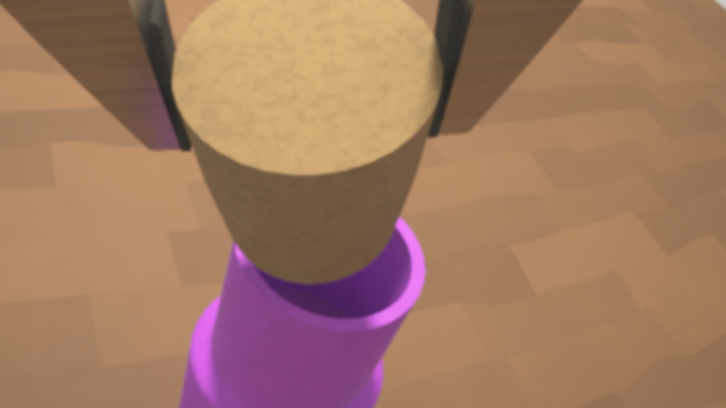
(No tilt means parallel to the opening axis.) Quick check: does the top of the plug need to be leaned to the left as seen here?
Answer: No.

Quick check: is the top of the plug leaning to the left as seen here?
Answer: Yes.

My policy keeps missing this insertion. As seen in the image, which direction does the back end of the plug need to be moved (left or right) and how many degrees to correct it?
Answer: Right, 10 degrees

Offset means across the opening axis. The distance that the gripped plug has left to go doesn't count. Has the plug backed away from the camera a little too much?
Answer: No

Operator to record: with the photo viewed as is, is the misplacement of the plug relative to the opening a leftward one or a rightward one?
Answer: Leftward

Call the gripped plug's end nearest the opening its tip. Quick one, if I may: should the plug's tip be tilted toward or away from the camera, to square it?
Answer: Toward

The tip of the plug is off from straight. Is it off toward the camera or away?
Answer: away

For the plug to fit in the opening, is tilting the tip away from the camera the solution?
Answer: No
